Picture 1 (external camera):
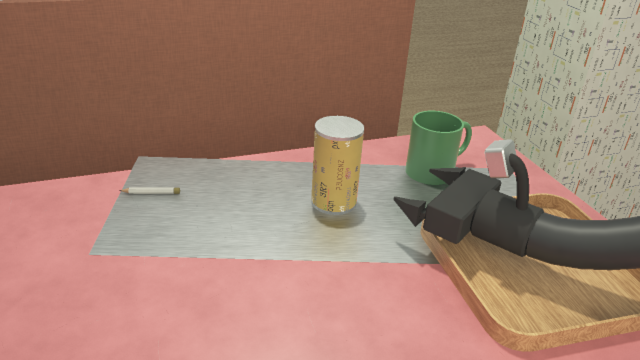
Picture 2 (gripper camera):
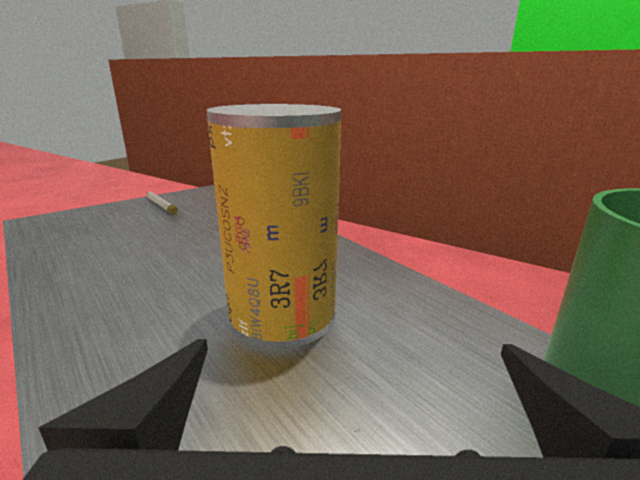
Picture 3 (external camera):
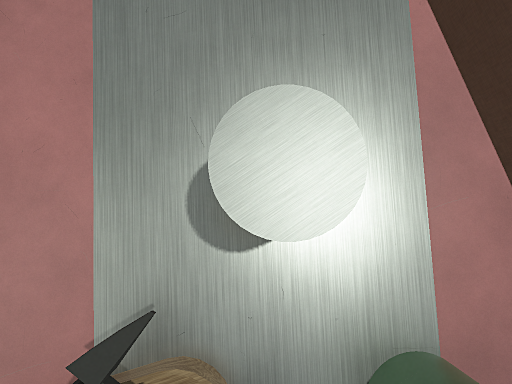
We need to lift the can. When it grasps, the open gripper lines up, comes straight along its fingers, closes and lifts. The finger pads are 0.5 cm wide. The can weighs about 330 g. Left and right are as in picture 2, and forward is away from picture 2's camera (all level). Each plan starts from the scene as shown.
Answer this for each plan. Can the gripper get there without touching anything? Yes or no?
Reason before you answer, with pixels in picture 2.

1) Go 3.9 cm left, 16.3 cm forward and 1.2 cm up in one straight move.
Path of the gripper's tip: (353, 346) to (280, 178)
Height above the table: 5.9 cm to 7.1 cm
After 11.8 cm, the body of the gripper hits the can at (271, 227).
Answer: No

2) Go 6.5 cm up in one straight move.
Path of the gripper's tip: (353, 346) to (365, 138)
Height above the table: 5.9 cm to 12.4 cm
Nothing is in the way.
Answer: Yes

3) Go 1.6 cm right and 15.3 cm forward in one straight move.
Path of the gripper's tip: (353, 346) to (359, 200)
Height above the table: 5.9 cm to 5.9 cm
After 7.0 cm, a finger hits the can at (260, 247).
Answer: No

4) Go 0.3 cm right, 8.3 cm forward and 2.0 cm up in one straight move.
Path of the gripper's tip: (353, 346) to (347, 204)
Height above the table: 5.9 cm to 7.9 cm
After 7.3 cm, a finger hits the can at (248, 213).
Answer: No
